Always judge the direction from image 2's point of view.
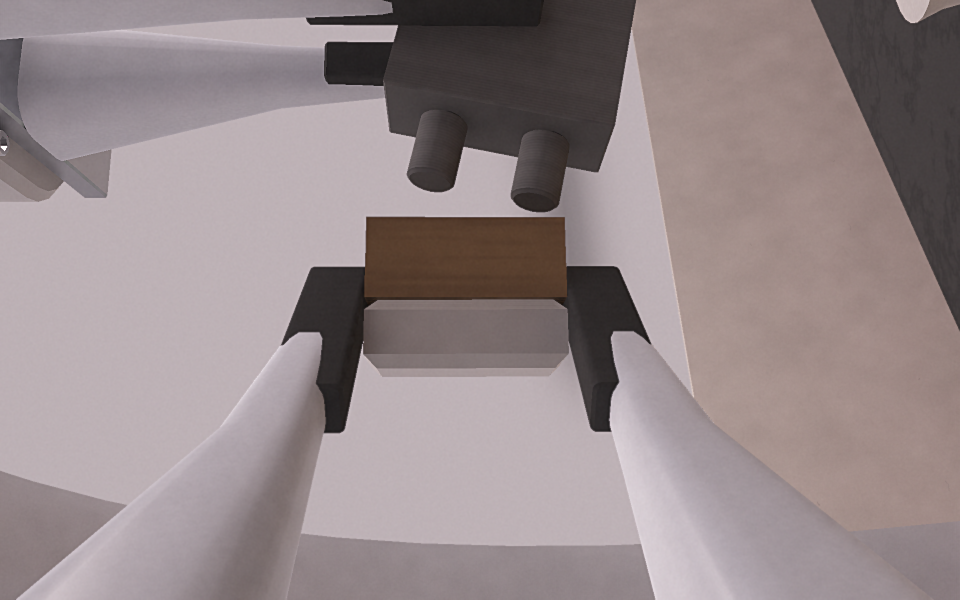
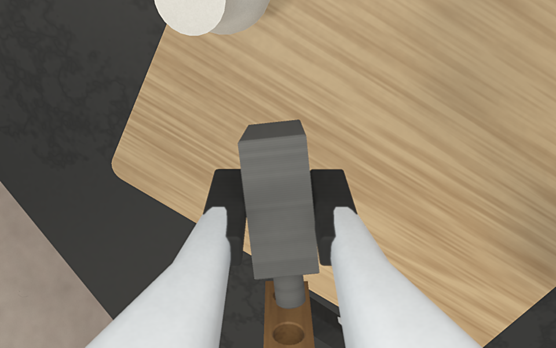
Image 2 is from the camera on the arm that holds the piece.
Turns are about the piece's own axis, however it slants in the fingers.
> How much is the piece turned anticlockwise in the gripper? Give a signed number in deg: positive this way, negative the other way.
-0.6
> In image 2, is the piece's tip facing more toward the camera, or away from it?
Away
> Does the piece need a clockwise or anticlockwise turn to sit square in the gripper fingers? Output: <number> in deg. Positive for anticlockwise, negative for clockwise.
+0.6
